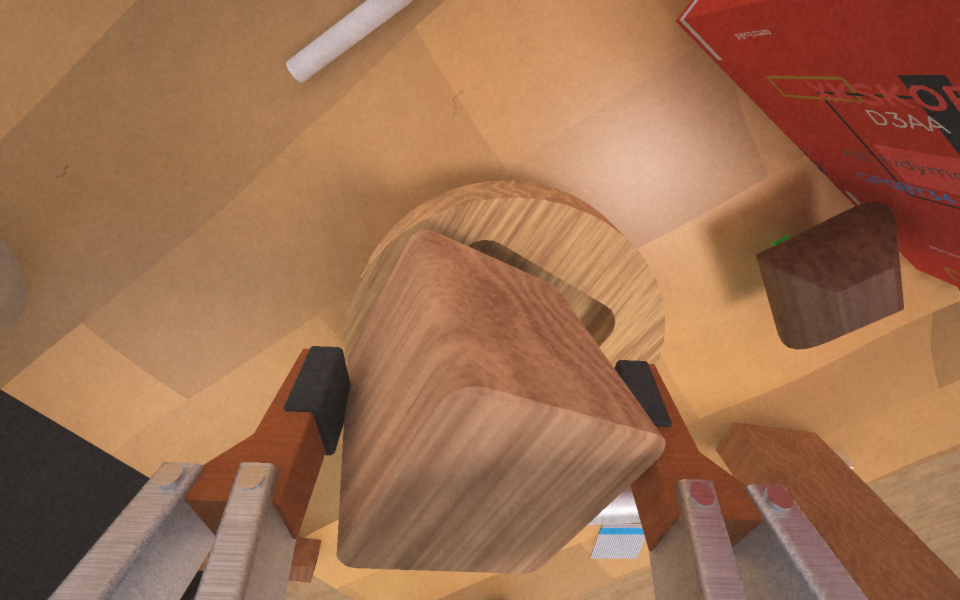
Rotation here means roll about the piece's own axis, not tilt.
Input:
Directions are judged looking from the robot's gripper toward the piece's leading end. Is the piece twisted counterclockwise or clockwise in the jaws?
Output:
Clockwise
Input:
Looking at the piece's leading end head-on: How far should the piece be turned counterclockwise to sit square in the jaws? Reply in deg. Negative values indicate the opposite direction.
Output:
-28
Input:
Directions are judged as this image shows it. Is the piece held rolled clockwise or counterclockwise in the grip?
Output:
Clockwise
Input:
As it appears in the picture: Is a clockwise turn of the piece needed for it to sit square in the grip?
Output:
No
